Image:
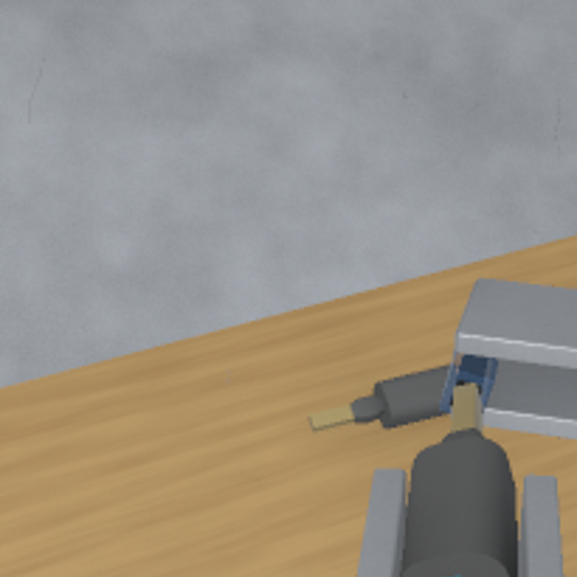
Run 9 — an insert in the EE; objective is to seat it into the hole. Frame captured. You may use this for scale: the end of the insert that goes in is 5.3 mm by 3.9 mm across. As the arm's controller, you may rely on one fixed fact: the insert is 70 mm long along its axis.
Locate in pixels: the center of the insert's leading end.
(468, 397)
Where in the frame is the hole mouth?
(465, 396)
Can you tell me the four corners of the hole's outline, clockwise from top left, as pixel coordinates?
(458, 379), (482, 387), (473, 413), (449, 406)
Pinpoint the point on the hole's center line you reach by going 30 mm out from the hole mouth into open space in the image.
(443, 495)
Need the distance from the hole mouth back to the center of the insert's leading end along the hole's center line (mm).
12.3 mm
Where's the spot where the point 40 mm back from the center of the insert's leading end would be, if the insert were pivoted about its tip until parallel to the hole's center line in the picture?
(434, 548)
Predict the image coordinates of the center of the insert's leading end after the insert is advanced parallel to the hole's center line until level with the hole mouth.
(476, 360)
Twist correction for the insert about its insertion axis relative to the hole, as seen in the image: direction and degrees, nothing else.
clockwise 30.0°
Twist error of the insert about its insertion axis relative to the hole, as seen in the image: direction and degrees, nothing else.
counterclockwise 30.0°
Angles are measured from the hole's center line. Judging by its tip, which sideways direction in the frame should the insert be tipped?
Right
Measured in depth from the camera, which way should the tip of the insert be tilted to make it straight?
Toward the camera
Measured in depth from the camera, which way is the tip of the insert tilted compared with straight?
Away from the camera
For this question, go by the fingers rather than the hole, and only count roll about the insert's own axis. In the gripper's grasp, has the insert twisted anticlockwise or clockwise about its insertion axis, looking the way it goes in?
Anticlockwise
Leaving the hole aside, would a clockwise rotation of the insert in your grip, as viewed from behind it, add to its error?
No
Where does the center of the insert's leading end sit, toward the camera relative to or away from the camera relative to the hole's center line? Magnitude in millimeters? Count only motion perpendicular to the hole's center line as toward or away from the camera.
Toward, 7.9 mm
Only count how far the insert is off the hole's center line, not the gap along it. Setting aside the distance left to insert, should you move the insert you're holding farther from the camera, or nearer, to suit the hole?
Farther
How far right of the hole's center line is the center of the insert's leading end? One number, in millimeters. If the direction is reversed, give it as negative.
0.4
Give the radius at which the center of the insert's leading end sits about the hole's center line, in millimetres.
7.9 mm
